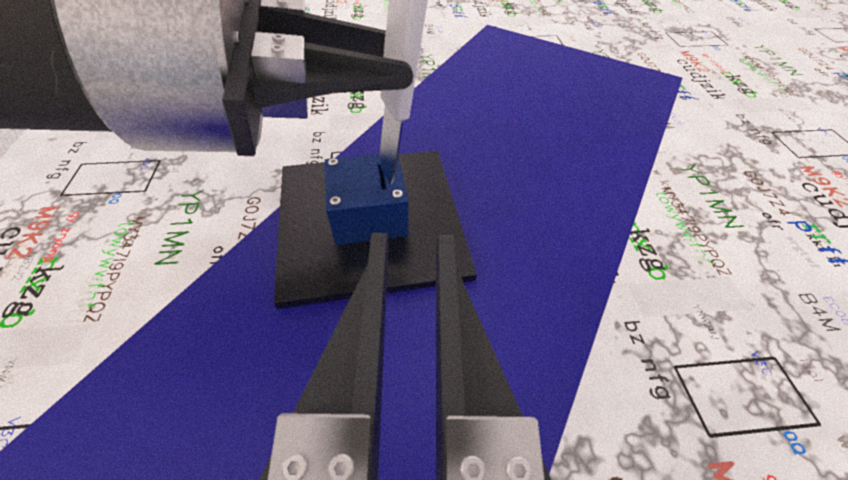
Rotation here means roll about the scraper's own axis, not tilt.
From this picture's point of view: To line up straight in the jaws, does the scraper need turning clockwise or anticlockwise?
Clockwise
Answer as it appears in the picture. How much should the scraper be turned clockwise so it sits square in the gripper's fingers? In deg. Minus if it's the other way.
14.0
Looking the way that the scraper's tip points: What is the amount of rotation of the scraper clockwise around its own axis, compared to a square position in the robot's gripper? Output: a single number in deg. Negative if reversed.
-14.0
